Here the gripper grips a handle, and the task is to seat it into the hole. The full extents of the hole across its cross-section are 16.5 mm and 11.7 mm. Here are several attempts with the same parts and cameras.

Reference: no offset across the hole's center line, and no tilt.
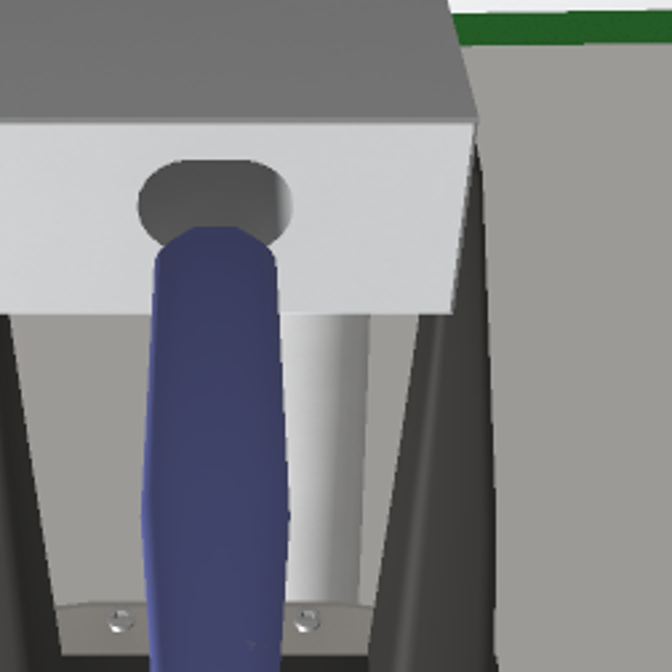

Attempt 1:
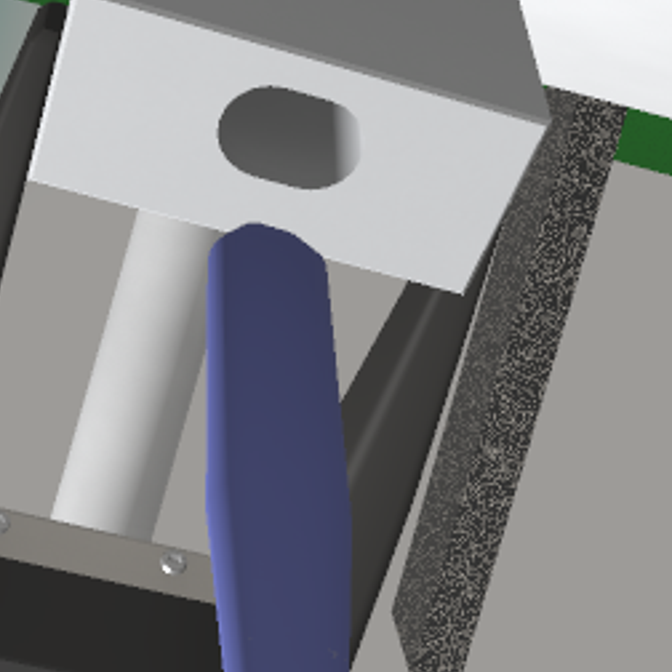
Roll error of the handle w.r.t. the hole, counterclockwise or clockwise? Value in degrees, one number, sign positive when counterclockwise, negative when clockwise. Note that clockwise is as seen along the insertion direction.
-3
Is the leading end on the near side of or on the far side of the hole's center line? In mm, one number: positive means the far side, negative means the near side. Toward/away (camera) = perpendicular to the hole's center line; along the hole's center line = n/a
1.2
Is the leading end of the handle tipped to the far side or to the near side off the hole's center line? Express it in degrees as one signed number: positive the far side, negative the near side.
0
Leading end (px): (266, 244)
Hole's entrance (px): (290, 139)
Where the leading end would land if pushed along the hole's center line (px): (267, 149)
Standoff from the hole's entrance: 18.6 mm

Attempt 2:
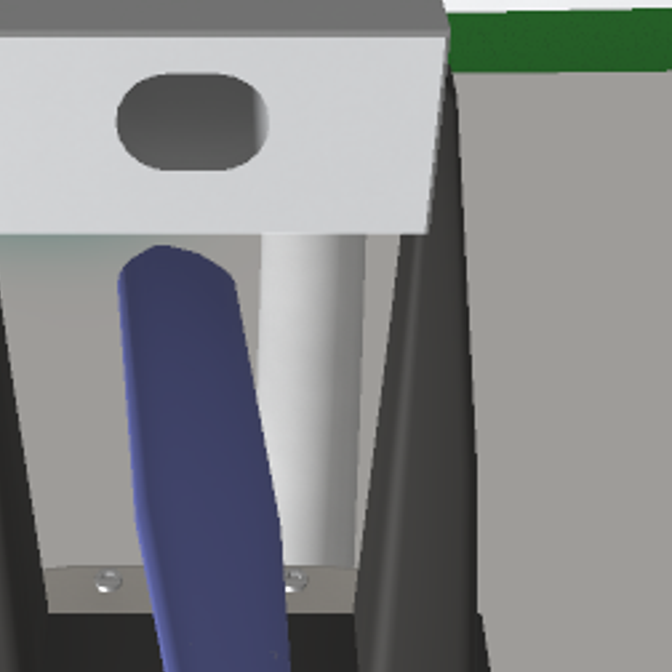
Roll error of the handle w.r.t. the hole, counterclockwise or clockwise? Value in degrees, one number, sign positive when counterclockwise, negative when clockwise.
-19
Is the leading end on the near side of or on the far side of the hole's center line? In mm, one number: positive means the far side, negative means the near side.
8.3
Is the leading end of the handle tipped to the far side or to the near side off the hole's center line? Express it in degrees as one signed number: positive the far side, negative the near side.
1
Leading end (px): (174, 266)
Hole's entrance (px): (192, 123)
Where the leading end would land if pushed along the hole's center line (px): (177, 189)
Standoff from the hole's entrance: 15.1 mm
